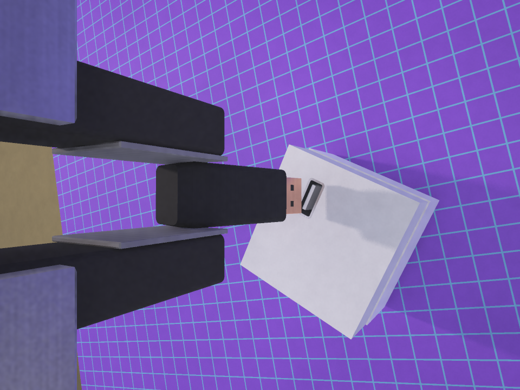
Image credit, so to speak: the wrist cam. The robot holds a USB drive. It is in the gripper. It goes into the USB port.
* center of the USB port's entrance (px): (310, 198)
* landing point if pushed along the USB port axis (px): (305, 195)
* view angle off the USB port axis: 24°
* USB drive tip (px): (296, 195)
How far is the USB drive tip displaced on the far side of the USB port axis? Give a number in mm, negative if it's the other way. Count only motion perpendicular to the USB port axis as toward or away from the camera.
1.9
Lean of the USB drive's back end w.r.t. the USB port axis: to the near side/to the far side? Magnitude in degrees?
far side, 9°
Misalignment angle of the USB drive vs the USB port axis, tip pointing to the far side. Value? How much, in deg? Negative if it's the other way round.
-9
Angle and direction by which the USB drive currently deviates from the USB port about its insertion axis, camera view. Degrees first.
25° counterclockwise
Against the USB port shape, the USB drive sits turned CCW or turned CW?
CCW
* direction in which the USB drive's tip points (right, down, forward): [0.65, 0.01, 0.76]
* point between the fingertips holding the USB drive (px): (195, 194)
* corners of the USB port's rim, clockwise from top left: (311, 179), (322, 185), (309, 217), (297, 210)
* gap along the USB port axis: 7.3 mm
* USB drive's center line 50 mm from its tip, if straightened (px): (203, 196)
